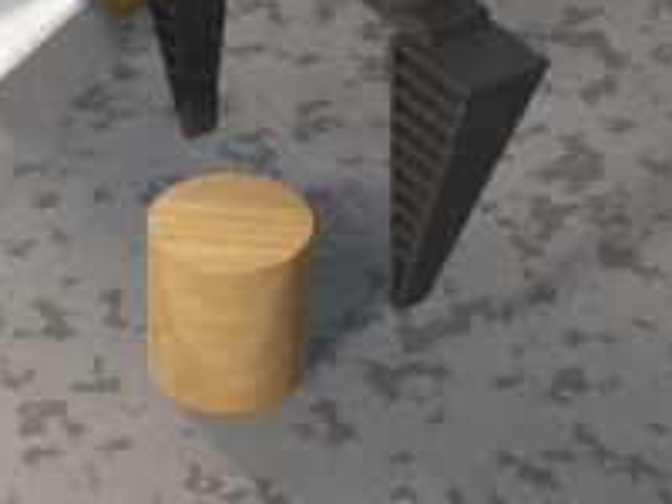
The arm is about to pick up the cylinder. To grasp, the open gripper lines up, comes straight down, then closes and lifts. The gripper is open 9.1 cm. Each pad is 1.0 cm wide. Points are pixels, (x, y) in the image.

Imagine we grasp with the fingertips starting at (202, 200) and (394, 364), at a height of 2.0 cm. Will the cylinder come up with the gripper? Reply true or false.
false
